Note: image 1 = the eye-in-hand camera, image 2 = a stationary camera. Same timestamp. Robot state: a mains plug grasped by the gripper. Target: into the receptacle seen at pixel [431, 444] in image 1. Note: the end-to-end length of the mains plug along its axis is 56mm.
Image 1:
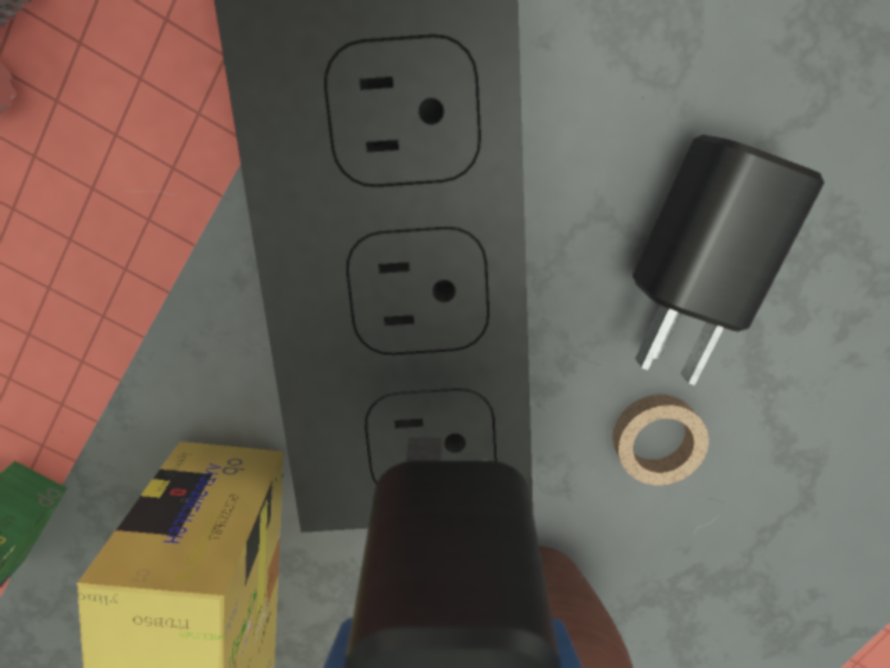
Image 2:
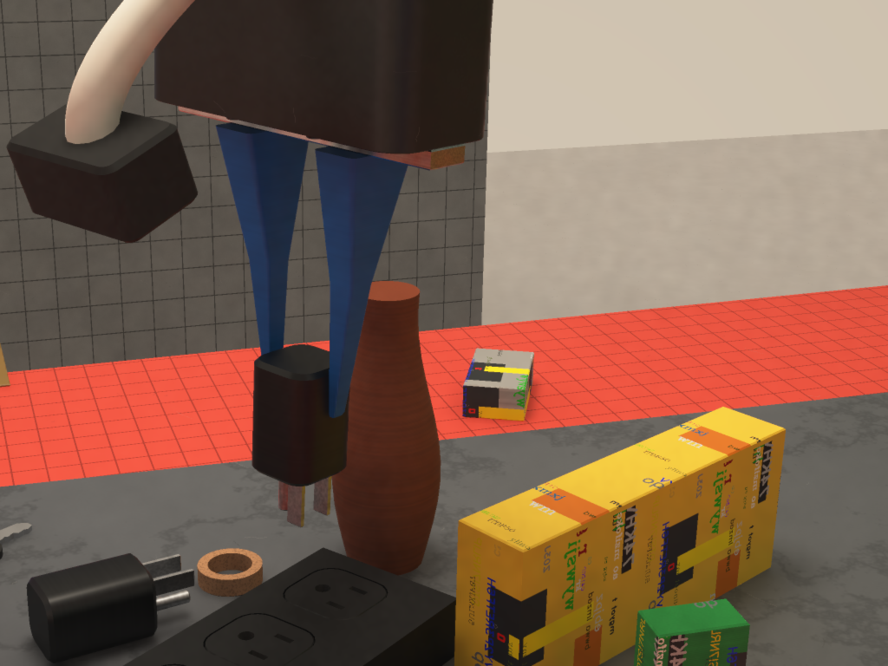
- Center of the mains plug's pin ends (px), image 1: (451, 468)
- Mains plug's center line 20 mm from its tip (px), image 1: (451, 533)
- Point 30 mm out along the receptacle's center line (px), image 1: (430, 514)
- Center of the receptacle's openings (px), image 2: (335, 593)
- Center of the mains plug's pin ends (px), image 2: (297, 513)
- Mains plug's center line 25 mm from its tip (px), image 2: (299, 445)
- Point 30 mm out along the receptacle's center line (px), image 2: (335, 516)
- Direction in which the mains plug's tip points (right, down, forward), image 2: [-0.06, 0.94, 0.32]
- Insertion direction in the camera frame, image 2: [-0.02, 0.94, 0.34]
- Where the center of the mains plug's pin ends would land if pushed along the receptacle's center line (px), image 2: (298, 604)
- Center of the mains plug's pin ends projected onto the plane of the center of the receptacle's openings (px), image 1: (448, 393)
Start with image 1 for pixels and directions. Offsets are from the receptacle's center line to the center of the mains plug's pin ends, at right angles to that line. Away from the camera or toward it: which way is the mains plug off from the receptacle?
toward
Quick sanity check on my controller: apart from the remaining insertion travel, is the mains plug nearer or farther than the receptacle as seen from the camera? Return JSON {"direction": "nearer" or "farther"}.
{"direction": "nearer"}
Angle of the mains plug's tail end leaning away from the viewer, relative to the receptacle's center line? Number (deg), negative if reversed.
2
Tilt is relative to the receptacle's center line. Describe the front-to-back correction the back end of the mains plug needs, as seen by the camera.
Leaning toward the camera
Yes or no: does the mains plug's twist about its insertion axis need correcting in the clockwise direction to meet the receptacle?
No
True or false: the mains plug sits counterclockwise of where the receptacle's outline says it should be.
False.
